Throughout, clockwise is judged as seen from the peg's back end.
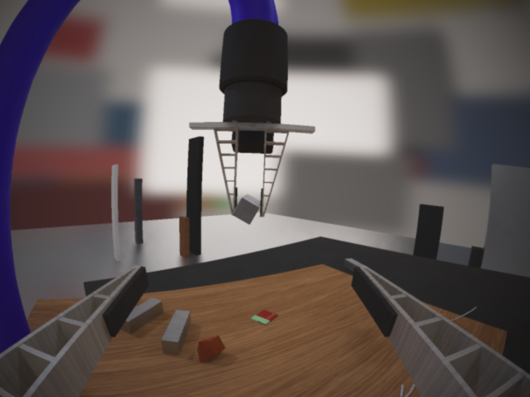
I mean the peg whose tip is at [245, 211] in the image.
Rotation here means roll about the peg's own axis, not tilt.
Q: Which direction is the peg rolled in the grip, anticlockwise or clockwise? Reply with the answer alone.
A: anticlockwise
